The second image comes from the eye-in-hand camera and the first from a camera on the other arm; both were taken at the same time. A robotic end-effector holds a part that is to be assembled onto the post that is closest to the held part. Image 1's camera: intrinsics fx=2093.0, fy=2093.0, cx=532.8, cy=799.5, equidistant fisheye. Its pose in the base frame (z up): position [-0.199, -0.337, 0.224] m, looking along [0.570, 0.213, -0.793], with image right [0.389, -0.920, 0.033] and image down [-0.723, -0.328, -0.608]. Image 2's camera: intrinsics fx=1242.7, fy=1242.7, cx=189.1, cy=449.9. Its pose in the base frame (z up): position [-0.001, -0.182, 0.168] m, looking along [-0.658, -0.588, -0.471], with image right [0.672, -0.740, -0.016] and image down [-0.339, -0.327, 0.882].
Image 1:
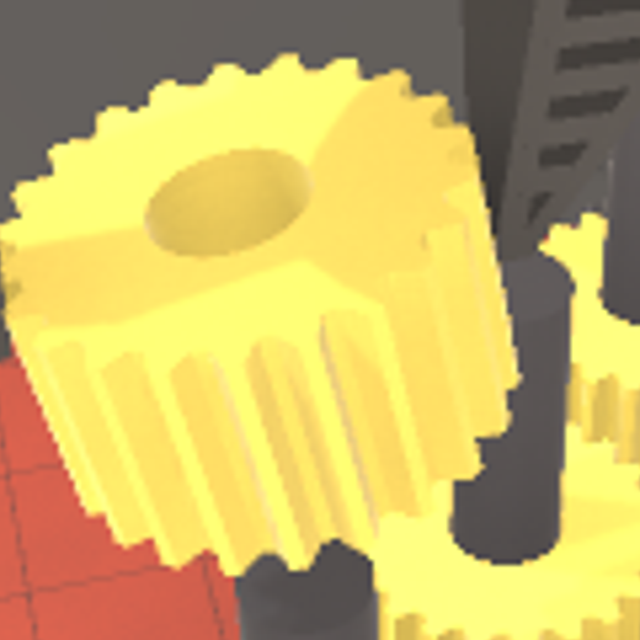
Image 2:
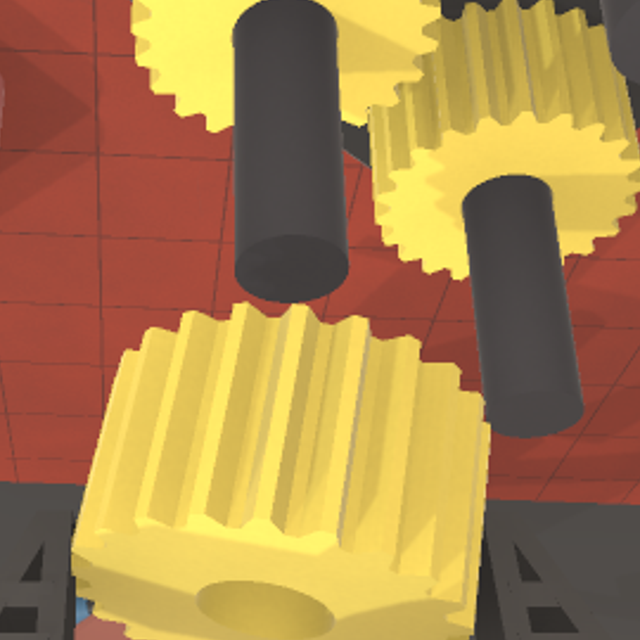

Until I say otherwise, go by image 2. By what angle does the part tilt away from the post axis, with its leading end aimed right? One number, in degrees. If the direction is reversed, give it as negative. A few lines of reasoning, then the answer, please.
Leading end at (298, 417)
20 mm back along its center line: (268, 587)
If it were straight, that would be at (303, 592)
The difference has a component of 34.5 px left
At about 10.08 px/mm, that's 34.5 / 10.08 = 3.4 mm
Its back end leans asin(3.4 / 20) = 10° that way, so its leading end points right
So: 10
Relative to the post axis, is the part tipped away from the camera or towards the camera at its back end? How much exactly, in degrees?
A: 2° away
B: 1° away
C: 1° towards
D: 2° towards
D
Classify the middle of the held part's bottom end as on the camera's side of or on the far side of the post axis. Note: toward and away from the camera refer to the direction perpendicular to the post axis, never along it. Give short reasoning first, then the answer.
Image 2: leading end at (298, 417), post at (291, 270)
Image 1: leading end at (290, 401), post at (305, 581)
Let g be the gap along the axis, d the offset away from image 2's camera, and s the offset to the right in image 2
s ≈ 0.3 mm
In image 2 it looks 15.6 mm out along the axis: 0.81 g + 0.59 d = 15.6
In image 1 it looks 15.8 mm out along the axis: 0.69 g - 0.69 d + 0.22 s = 15.8
Solving: g = 20.8 mm, d = -2.1 mm
So: camera's side
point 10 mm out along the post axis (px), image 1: (300, 505)
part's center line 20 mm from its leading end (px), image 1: (235, 226)
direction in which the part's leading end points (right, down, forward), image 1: [0.14, 0.57, 0.81]
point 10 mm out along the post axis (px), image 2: (293, 342)
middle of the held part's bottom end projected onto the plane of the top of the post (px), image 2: (293, 260)
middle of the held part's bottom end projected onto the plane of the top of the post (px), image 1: (301, 566)
